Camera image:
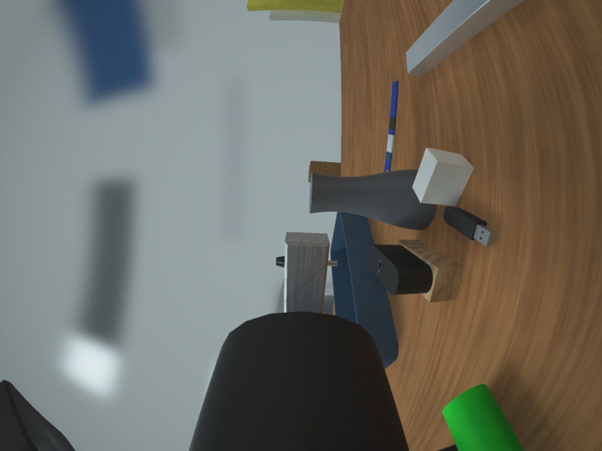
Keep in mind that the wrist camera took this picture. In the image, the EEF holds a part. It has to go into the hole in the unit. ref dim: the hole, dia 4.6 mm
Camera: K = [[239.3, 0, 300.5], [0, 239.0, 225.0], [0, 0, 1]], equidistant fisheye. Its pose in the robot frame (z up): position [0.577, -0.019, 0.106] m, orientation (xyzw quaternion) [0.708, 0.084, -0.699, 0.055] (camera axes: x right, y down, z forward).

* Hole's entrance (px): [380, 265]
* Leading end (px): [337, 263]
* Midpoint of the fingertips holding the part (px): [298, 258]
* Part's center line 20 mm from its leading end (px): [310, 262]
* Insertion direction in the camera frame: [1.00, 0.04, 0.02]
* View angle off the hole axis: 70°
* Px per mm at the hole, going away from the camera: 0.5
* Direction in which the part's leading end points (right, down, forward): [1.00, 0.04, 0.02]
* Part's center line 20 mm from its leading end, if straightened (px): [310, 262]
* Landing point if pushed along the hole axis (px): [376, 264]

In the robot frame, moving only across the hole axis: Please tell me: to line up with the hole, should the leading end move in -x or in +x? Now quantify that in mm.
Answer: 8 mm +x

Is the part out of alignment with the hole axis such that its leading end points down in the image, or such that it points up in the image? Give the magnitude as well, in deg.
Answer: 0°

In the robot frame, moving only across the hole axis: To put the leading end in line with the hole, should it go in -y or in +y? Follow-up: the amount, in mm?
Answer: 2 mm +y

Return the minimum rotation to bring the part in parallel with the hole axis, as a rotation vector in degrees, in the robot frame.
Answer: [0, 0, 0]

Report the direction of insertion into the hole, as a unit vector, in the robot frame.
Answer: [0.00, 0.00, -1.00]

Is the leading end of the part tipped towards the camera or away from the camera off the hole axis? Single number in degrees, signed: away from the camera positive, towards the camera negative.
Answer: 0

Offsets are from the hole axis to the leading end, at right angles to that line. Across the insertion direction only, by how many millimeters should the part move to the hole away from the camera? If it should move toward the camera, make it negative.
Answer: -8 mm

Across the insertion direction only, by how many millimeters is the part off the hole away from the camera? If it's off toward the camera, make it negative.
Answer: +8 mm

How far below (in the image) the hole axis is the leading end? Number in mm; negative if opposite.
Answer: -1
